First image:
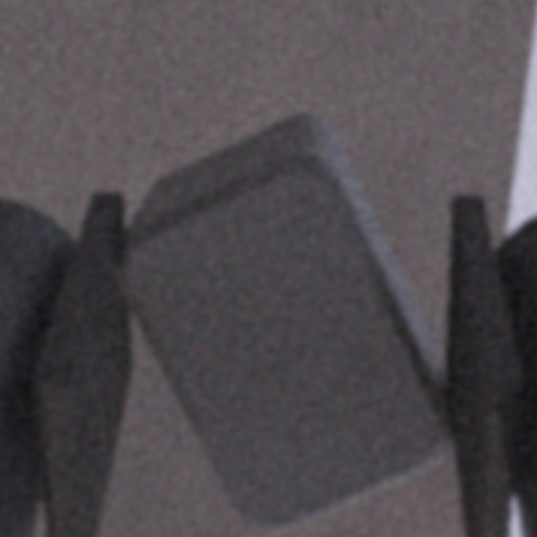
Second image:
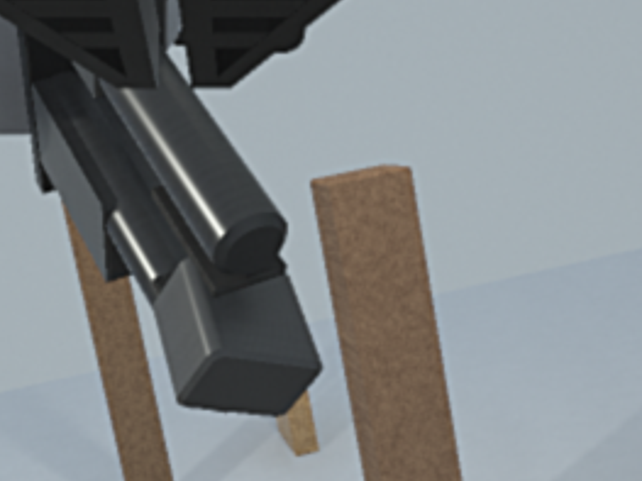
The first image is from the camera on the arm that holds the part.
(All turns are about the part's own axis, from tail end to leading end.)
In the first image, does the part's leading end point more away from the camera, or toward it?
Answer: Away

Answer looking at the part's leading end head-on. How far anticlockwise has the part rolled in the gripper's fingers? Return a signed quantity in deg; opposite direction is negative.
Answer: -26

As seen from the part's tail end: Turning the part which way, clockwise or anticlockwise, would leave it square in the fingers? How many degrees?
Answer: Clockwise, 26°

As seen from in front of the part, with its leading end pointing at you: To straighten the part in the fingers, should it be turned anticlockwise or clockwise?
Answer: Anticlockwise
